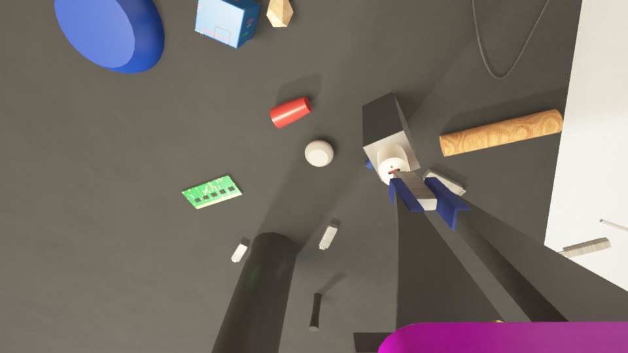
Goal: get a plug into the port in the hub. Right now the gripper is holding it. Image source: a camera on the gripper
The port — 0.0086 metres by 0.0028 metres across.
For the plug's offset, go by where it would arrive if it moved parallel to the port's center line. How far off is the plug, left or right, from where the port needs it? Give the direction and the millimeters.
4 mm right
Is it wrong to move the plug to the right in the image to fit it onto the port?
Yes
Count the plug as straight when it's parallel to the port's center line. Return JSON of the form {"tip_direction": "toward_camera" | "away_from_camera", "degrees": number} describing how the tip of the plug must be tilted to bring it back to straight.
{"tip_direction": "toward_camera", "degrees": 14}
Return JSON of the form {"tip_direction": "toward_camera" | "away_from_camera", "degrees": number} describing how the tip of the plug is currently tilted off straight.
{"tip_direction": "away_from_camera", "degrees": 14}
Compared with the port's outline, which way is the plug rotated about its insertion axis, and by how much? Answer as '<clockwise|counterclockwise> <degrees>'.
clockwise 28
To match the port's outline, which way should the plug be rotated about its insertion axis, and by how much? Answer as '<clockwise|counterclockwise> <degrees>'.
counterclockwise 28
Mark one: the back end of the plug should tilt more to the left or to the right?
left
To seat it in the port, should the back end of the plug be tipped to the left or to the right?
left
